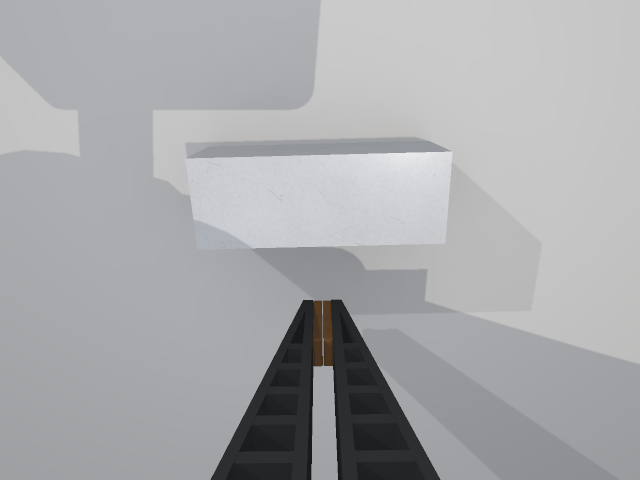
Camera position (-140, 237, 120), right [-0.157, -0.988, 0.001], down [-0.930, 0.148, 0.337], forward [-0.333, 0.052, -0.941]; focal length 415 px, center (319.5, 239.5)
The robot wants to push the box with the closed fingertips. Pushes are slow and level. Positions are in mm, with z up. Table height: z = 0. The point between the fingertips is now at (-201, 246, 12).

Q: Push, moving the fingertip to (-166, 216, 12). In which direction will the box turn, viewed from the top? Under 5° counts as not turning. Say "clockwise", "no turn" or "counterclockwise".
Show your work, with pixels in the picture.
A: The push goes from (322, 312) to (415, 181).
In the picture, it goes mostly up.
The center of mass is at (319, 192).
The push's line passes right of the center of mass.
Pushing up, right of the center of mass, turns it counterclockwise.
Answer: counterclockwise
